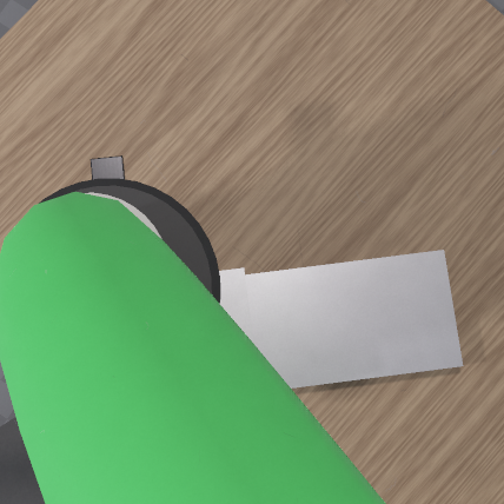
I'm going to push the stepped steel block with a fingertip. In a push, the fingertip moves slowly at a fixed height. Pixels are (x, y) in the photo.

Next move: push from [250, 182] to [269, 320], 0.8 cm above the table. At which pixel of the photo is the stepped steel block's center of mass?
[274, 330]

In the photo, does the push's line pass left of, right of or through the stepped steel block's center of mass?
Through it

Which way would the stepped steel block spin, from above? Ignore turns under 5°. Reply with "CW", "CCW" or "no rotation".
no rotation
